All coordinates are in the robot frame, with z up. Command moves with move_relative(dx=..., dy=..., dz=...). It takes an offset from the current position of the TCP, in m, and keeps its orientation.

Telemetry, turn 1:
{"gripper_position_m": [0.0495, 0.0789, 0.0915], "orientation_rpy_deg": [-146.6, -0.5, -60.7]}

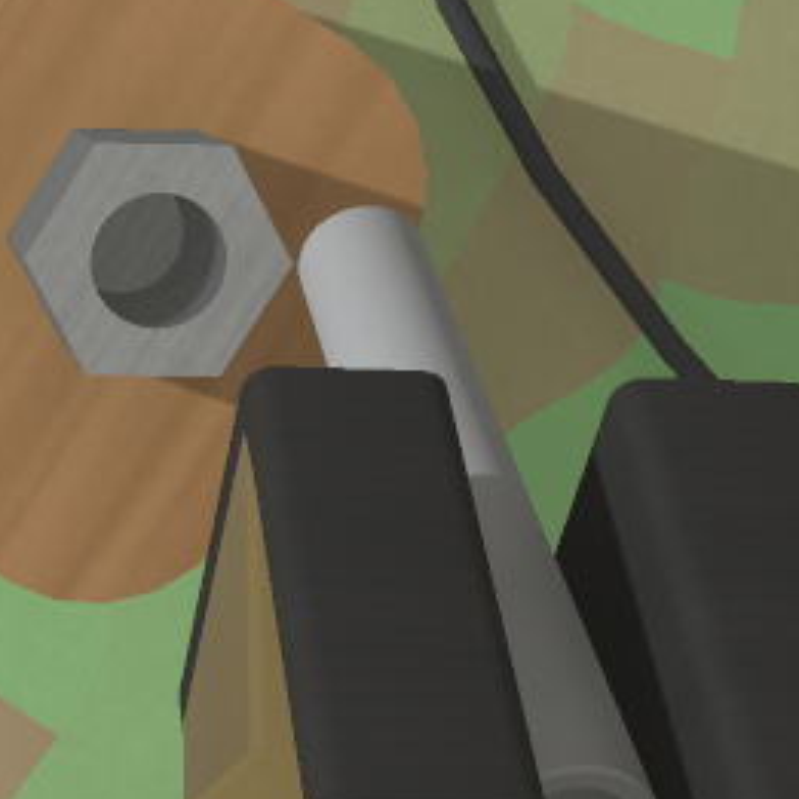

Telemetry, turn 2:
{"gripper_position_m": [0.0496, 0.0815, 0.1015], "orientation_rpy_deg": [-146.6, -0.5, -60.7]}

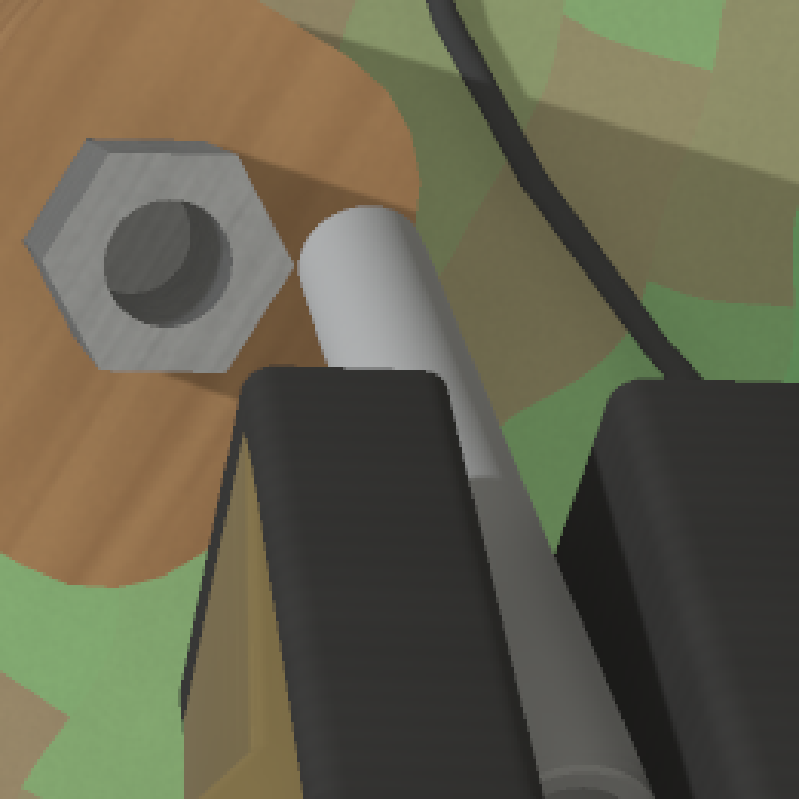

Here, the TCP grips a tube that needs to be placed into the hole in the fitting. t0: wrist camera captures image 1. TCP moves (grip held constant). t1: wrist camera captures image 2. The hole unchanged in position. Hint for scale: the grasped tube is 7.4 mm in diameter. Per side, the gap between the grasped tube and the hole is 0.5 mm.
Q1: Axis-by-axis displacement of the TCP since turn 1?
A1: [0.0001, 0.0026, 0.0100]
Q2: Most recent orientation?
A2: [-146.6, -0.5, -60.7]
